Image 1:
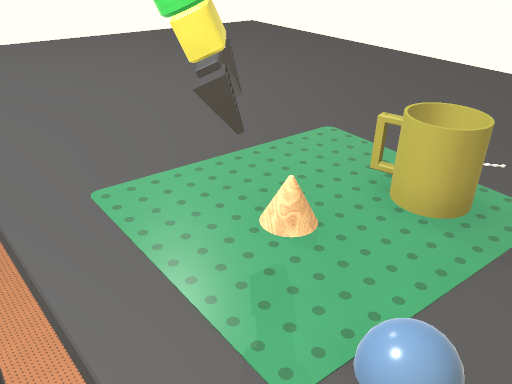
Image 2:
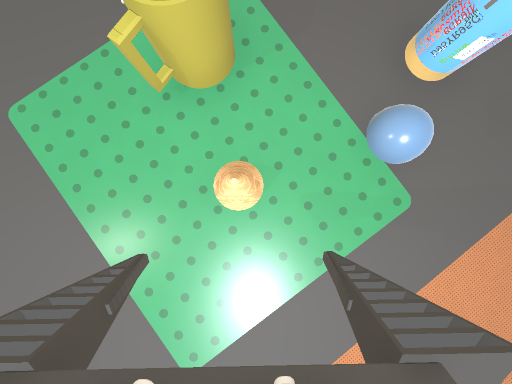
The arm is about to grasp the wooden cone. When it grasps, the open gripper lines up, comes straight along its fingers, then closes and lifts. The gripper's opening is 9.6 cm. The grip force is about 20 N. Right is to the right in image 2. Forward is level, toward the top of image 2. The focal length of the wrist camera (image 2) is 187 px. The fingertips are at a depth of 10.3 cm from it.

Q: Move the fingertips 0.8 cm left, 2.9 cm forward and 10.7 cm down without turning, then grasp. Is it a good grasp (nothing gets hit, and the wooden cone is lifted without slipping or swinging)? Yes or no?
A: No
